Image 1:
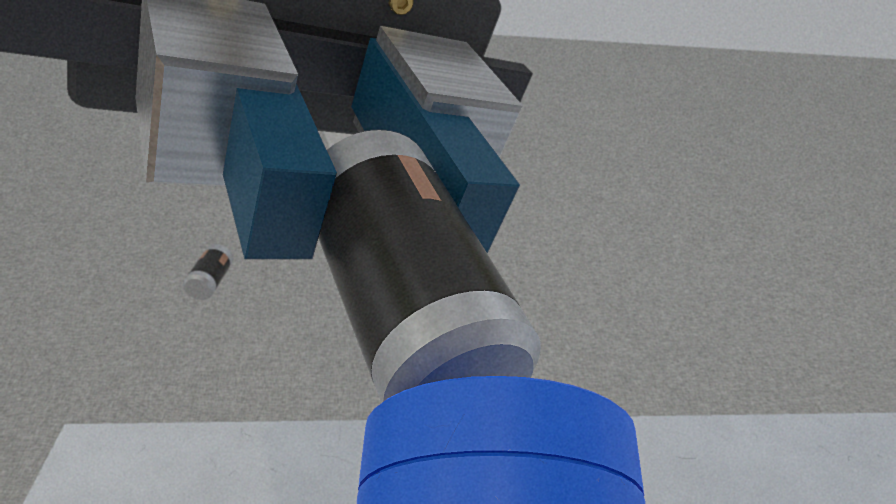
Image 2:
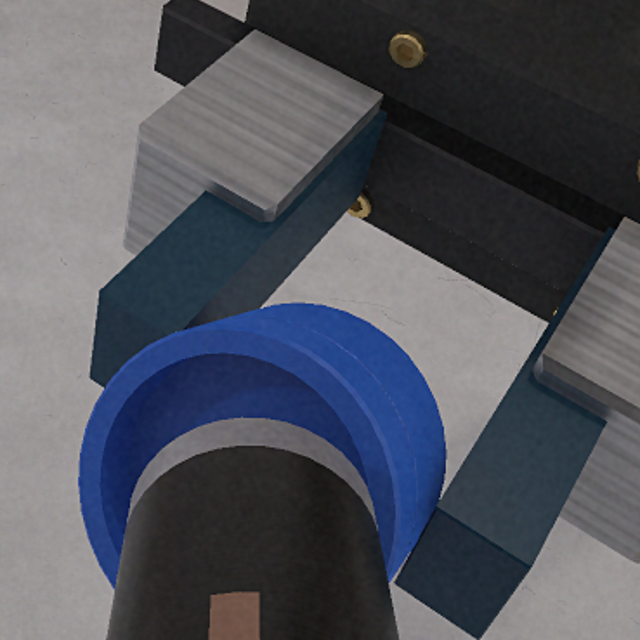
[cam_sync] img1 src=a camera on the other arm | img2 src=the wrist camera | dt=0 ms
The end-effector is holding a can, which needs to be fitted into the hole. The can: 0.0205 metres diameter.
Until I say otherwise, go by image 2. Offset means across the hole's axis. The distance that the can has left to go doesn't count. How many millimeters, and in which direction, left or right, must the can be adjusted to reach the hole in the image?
3.6 mm, left
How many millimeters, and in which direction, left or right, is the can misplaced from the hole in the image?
3.6 mm, right
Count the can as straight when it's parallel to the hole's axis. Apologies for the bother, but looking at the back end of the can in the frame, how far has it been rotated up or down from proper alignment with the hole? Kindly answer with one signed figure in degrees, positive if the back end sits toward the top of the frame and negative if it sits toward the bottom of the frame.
-17°
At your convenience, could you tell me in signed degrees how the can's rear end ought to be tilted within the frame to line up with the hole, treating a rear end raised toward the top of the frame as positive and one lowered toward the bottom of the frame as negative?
+17°
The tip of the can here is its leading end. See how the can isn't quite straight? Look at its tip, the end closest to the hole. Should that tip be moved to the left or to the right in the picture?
Right
